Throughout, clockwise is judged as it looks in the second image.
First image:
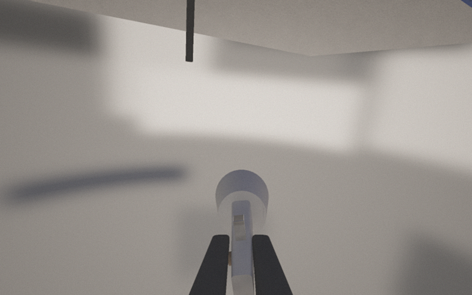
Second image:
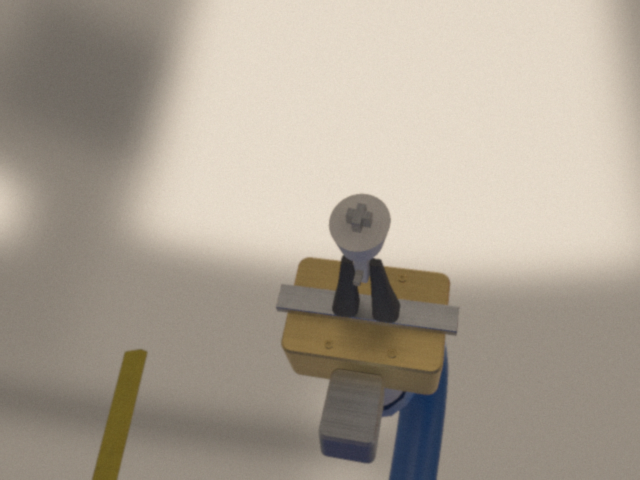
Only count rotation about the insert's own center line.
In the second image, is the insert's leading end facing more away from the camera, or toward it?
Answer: toward
